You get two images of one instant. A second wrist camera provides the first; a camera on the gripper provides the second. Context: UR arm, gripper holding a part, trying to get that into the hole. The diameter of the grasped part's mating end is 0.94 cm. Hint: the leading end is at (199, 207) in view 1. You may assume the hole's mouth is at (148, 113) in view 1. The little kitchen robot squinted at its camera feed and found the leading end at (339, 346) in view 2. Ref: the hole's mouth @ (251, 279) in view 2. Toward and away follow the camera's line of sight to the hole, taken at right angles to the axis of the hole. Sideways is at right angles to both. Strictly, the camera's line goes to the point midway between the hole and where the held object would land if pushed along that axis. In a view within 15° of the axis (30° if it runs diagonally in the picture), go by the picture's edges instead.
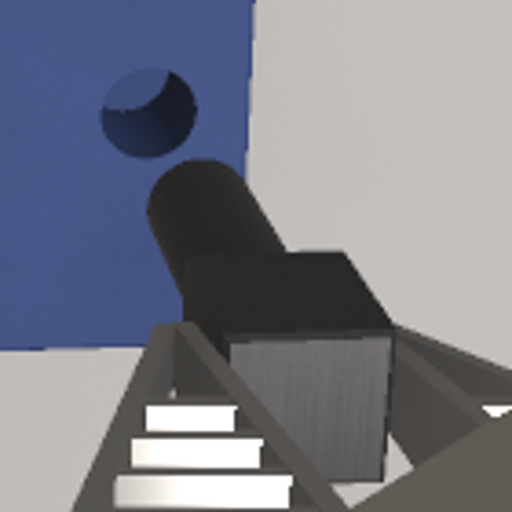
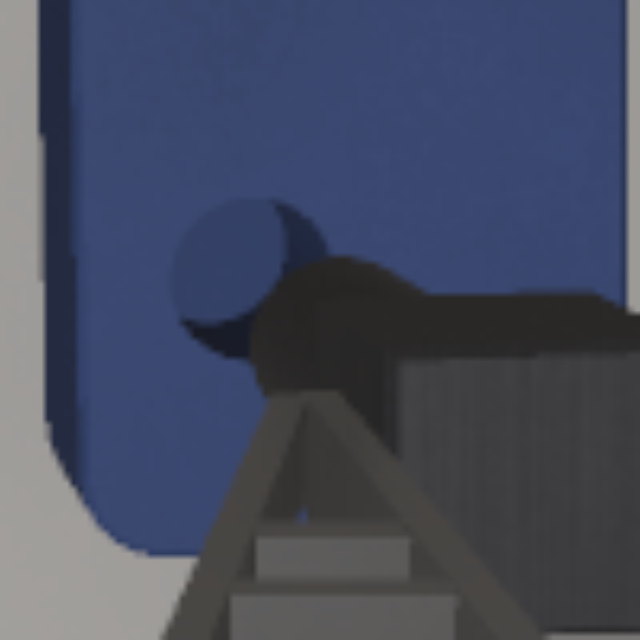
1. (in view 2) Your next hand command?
It's lined up and straight, so push it straight in.
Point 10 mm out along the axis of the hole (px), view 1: (165, 144)
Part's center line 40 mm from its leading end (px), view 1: (301, 402)
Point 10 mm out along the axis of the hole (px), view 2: (280, 301)
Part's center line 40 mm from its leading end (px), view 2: (529, 486)
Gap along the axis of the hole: 27.9 mm
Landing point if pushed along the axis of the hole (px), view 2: (251, 279)
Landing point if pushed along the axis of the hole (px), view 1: (149, 113)
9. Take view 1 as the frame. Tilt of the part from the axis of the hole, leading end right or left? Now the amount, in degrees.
0°
